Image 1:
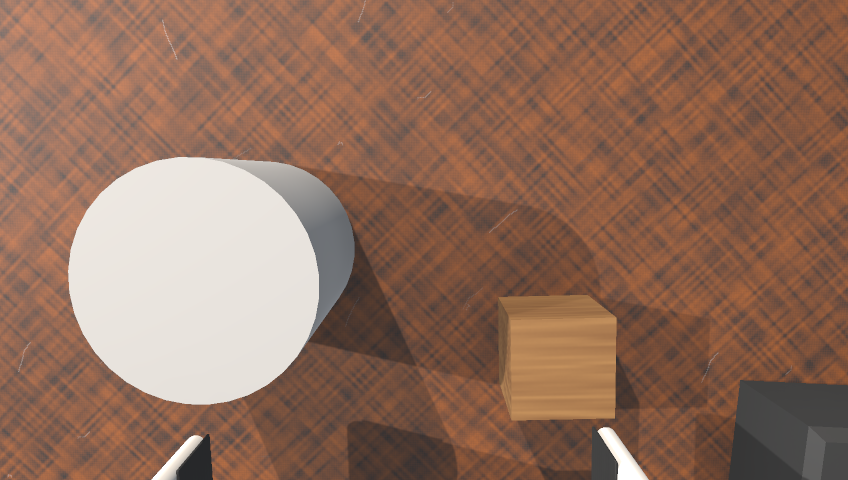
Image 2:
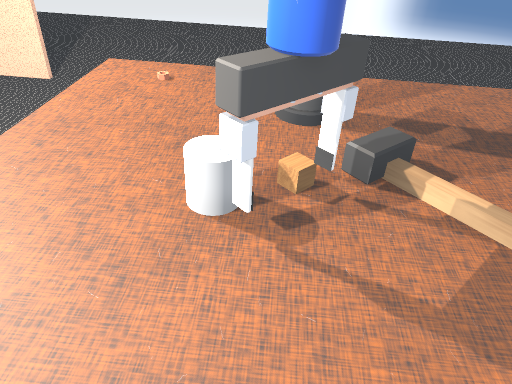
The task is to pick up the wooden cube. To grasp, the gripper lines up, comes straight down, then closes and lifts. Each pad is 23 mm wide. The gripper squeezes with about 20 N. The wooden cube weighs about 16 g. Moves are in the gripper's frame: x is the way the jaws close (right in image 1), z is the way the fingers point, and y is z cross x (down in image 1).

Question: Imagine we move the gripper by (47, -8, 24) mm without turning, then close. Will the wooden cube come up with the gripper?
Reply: Yes.

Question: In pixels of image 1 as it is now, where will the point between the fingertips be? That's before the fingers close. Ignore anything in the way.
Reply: (547, 402)

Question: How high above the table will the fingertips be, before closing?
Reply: 8 mm
